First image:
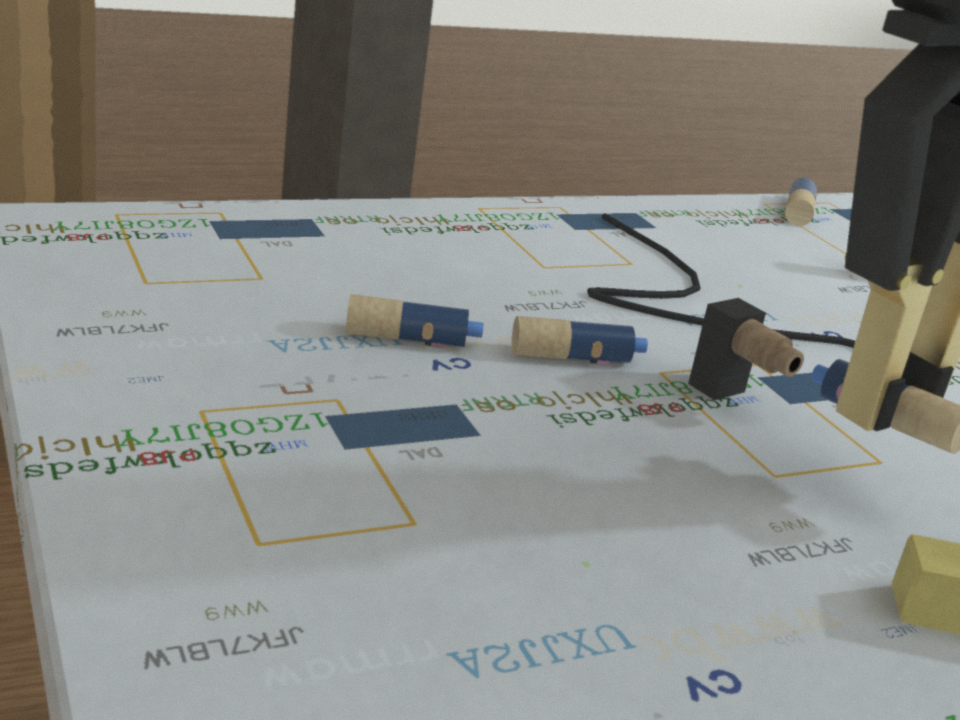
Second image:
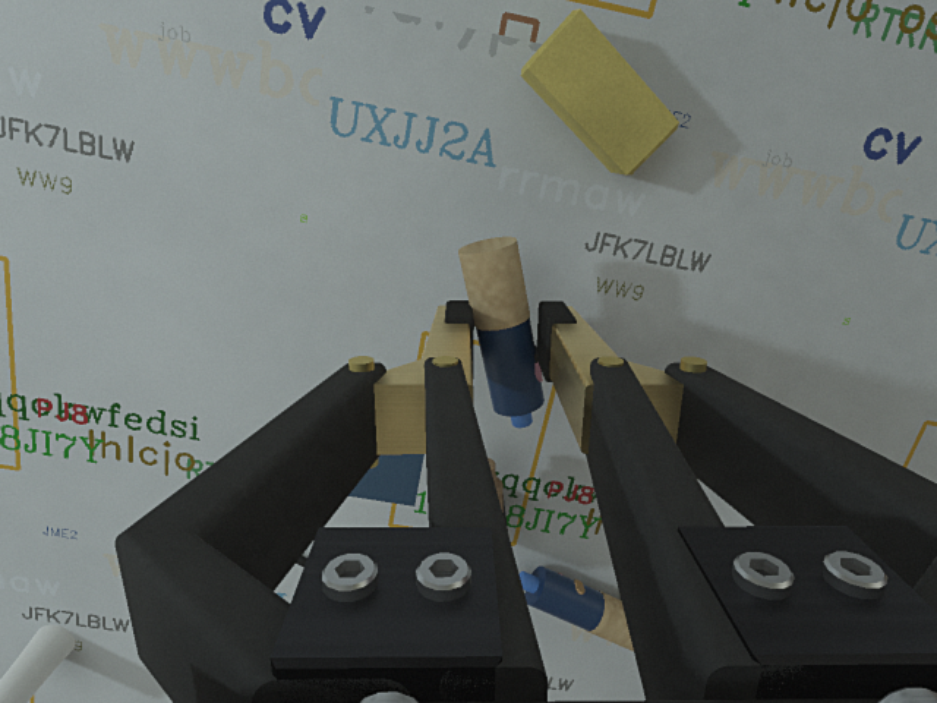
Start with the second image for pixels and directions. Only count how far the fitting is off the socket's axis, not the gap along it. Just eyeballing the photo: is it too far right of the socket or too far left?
It's too far right.
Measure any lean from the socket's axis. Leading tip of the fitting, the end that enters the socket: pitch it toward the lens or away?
Toward the lens
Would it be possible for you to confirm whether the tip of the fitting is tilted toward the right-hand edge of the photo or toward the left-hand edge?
It is tilted toward the right-hand edge.
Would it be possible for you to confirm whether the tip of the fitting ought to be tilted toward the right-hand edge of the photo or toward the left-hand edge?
It ought to be tilted toward the left-hand edge.
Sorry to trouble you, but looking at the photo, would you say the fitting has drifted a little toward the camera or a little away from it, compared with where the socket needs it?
toward
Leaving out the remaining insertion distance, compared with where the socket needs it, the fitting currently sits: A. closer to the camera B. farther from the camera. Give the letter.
A
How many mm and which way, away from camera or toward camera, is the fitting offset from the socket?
7.2 mm toward the camera.
